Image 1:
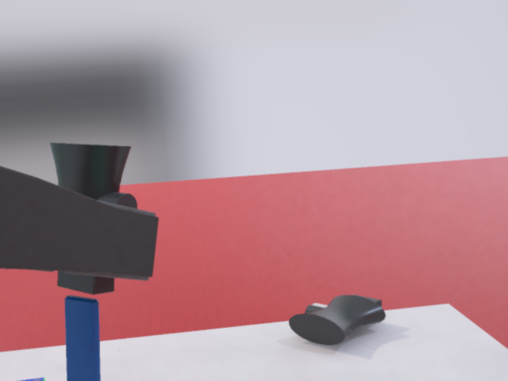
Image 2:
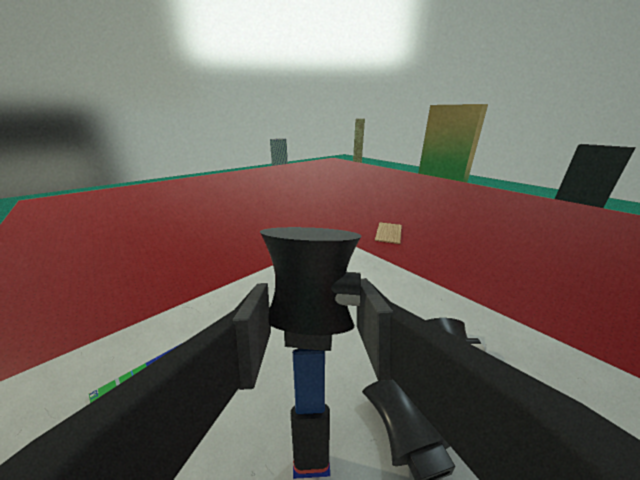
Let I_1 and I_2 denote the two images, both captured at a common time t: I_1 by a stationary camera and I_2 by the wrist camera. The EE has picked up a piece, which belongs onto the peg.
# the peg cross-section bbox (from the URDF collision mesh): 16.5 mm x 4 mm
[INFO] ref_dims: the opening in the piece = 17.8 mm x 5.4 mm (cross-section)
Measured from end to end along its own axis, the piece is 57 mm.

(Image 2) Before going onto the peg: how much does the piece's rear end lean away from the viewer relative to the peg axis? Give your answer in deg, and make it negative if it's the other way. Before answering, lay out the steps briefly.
If it were straight, the piece would be seen about 47° from end-on
It's seen about 50° from end-on
Its rear end leans 50 - 47 = 3° away from the viewer, so its leading end points toward the viewer
Answer: 3
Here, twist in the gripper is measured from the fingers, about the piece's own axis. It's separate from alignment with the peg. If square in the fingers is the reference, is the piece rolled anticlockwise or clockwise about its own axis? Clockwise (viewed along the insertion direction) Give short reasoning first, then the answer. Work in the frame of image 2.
Across its leading end, its midline runs from (286, 340) to (332, 344)
Square in the fingers, that would run from (286, 342) to (331, 341)
So it's rolled about 9° clockwise
Answer: Clockwise
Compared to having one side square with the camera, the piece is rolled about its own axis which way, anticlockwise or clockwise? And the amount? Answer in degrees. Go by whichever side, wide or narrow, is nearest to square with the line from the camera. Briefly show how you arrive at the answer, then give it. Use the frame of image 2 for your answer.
Across its leading end, its midline runs from (286, 340) to (332, 344)
Square to the camera, that would run from (286, 342) to (331, 341)
So it's rolled about 8° clockwise
Answer: Clockwise, 8°
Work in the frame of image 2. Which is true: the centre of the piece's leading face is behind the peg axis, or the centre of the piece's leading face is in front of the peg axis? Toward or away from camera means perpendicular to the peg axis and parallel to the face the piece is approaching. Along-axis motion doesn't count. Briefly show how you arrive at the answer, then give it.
Image 2: leading end at (309, 342), peg at (308, 349)
Image 1: leading end at (85, 289), peg at (81, 297)
Let g be the gap along the axis, d the offset away from image 2's camera, and s the offset to the right in image 2
s ≈ 0.3 mm
In image 2 it looks 3.5 mm out along the axis: 0.71 g + 0.7 d = 3.5
In image 1 it looks 3.2 mm out along the axis: 0.98 g + 0.16 d - 0.14 s = 3.2
Solving: g = 3.0 mm, d = 2.0 mm
Answer: Behind
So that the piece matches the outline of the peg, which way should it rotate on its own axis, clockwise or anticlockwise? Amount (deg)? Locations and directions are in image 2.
Anticlockwise, 9°
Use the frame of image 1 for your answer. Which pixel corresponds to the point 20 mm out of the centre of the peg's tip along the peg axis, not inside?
(80, 246)
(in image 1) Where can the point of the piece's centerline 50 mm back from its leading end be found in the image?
(88, 162)
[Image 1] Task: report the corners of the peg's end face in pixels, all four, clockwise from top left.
(66, 295), (69, 294), (97, 298), (93, 299)
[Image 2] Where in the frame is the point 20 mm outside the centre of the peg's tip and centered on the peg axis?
(307, 316)
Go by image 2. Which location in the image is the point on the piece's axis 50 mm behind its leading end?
(309, 248)
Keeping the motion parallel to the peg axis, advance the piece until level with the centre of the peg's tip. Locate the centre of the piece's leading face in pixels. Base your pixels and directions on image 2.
(309, 346)
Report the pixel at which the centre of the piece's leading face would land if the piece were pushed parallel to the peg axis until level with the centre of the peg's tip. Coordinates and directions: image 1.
(85, 296)
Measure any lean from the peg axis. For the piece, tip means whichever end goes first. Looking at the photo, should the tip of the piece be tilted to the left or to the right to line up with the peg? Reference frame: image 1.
To the right.
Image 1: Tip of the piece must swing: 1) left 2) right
2
